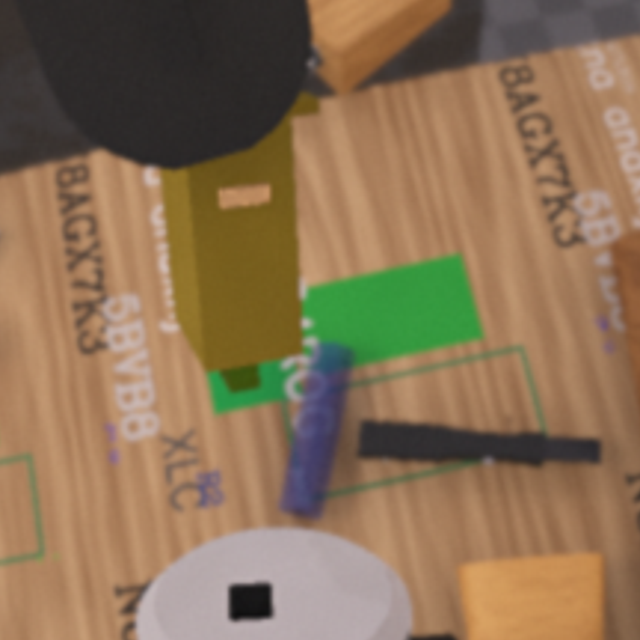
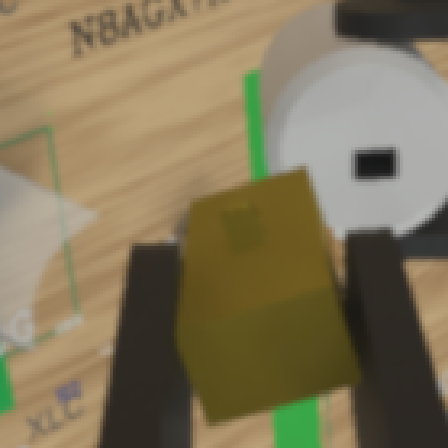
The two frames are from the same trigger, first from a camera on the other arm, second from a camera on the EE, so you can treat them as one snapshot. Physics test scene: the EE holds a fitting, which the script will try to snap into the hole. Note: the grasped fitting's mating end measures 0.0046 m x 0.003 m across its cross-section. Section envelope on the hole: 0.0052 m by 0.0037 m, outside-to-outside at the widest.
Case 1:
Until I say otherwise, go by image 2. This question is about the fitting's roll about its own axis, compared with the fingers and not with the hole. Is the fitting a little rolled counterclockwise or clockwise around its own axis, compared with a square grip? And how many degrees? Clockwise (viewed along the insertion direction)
Counterclockwise, 14°
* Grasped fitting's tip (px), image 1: (239, 381)
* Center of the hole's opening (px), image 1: (250, 601)
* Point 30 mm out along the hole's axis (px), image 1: (227, 302)
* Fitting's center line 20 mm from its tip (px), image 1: (224, 184)
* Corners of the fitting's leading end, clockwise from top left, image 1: (219, 374), (248, 369), (260, 388), (230, 394)
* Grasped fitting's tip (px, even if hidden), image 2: (260, 207)
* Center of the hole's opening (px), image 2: (375, 164)
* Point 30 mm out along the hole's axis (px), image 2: (406, 240)
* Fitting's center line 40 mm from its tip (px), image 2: (268, 347)
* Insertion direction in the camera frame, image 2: [0.03, -0.11, 0.99]
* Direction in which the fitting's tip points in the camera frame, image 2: [0.03, -0.11, 0.99]
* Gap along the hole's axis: 15 mm
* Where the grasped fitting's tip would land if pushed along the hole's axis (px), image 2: (258, 171)
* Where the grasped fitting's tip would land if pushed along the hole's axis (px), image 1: (249, 513)
